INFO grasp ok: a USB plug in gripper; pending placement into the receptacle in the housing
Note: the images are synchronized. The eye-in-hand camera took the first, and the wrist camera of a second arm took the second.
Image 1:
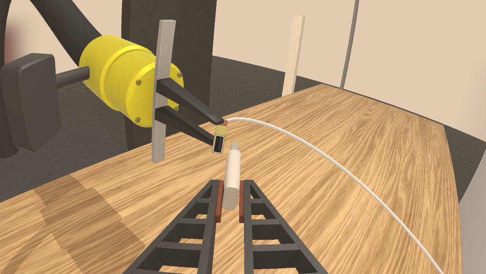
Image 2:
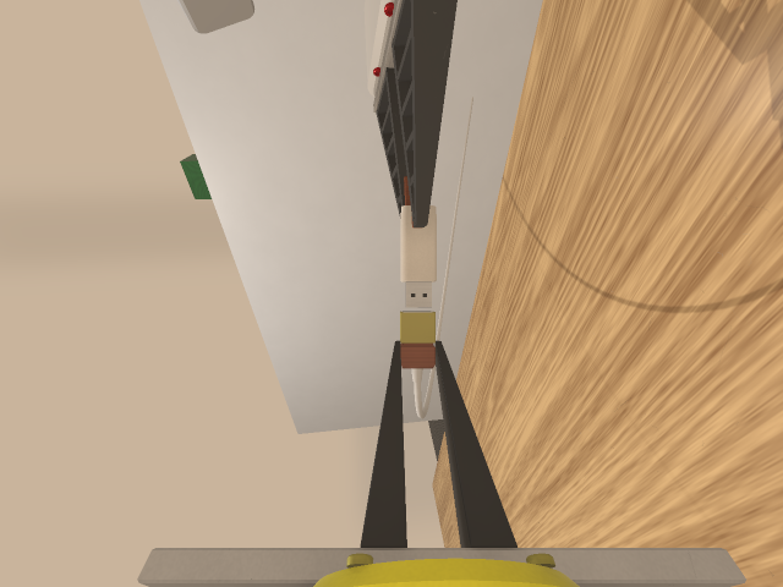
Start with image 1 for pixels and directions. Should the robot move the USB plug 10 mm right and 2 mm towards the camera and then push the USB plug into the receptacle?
Not yet. That move goes the wrong way. Move the USB plug 10 mm left and 2 mm towards the camera. Then guide it straight in.
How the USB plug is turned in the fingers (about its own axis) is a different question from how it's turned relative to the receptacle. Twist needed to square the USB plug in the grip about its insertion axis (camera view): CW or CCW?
CCW
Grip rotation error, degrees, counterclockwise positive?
-10°
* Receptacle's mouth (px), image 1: [218, 144]
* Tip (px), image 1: [233, 150]
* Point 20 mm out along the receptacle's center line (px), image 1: [215, 161]
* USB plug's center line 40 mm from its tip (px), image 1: [231, 190]
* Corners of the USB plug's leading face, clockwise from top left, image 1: [231, 141], [238, 142], [235, 158], [229, 157]
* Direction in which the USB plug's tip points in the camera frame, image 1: [0.01, -0.49, 0.87]
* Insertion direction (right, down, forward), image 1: [0.01, -0.49, 0.87]
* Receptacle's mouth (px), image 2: [417, 311]
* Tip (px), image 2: [418, 307]
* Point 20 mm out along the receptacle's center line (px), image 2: [417, 265]
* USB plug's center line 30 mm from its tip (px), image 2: [418, 243]
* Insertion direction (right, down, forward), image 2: [0.00, 1.00, -0.01]
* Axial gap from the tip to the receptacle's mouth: 1 mm
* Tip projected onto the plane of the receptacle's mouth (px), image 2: [418, 310]
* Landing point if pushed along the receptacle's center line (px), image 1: [233, 149]
